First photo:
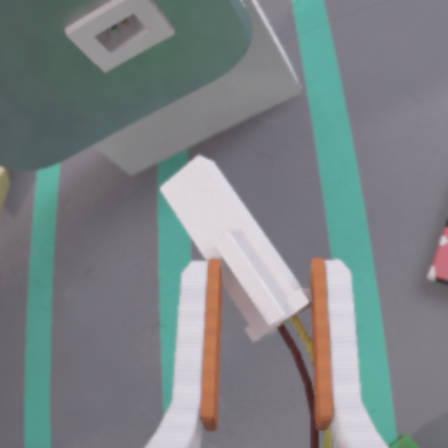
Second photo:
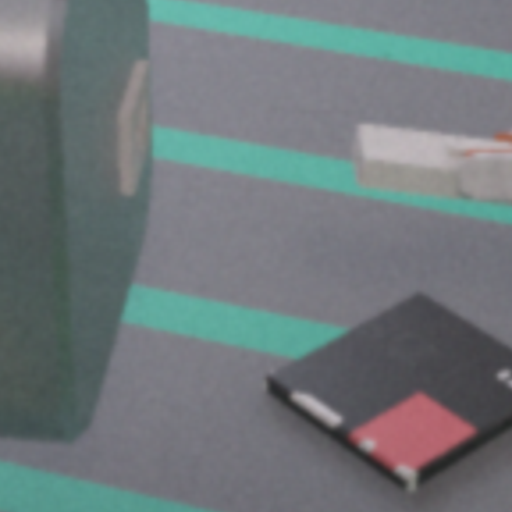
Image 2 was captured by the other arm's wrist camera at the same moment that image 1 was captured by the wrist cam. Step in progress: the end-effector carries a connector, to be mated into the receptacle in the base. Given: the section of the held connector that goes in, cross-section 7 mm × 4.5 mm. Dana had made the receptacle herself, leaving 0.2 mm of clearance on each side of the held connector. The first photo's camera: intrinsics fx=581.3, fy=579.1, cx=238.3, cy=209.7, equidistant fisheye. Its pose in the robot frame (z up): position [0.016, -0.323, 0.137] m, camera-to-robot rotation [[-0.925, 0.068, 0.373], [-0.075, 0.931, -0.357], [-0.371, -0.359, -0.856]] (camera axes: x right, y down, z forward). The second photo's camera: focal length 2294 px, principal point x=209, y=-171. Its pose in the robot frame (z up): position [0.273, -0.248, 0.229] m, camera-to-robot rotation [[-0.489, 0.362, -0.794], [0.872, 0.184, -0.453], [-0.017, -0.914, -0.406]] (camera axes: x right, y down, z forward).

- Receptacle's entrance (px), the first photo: x=121, y=33
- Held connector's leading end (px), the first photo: x=186, y=173
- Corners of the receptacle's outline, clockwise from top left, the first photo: x=94, y=36, x=133, y=13, x=148, y=31, x=110, y=53
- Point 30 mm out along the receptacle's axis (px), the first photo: x=157, y=190
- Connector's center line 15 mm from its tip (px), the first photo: x=247, y=264
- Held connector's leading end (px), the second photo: x=357, y=154
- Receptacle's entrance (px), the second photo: x=141, y=127
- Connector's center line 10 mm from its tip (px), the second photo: x=433, y=164
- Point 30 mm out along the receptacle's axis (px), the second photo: x=381, y=140
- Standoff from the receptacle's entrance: 26.9 mm
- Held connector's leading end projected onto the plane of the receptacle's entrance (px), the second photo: x=145, y=142
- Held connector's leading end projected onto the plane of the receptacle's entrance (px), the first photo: x=149, y=39

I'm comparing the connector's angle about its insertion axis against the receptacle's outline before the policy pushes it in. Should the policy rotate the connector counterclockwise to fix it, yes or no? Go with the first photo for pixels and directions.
No.

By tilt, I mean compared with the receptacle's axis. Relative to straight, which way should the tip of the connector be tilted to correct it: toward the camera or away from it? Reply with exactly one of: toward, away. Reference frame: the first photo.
away

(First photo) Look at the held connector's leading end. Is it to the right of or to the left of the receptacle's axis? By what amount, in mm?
Right, 4.1 mm

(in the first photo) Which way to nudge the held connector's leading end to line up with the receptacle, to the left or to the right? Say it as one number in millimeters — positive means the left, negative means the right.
+4.1

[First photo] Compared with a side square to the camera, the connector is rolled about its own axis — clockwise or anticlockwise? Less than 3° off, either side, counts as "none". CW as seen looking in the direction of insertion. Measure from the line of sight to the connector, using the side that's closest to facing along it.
Anticlockwise

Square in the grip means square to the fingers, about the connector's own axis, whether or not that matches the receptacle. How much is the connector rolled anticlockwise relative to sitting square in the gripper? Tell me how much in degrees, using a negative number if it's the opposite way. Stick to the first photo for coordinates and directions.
+22

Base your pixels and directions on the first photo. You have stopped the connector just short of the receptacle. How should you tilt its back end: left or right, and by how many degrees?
Left, 17°

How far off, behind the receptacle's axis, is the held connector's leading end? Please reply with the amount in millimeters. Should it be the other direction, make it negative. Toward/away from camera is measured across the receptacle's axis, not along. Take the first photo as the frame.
+2.7

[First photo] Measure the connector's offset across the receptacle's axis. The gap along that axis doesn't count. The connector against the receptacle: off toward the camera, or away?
away
